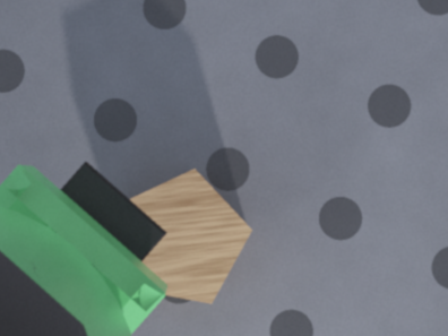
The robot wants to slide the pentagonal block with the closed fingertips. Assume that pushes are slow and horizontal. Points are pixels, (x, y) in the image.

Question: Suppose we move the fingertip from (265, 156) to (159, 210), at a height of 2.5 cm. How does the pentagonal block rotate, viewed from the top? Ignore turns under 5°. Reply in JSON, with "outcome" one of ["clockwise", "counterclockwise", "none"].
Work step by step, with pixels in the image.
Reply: In the image, it goes mostly left.
The center of mass is at (181, 236).
The push's line passes above the center of mass.
Pushing left, above the center of mass, turns it counterclockwise.
Answer: {"outcome": "counterclockwise"}
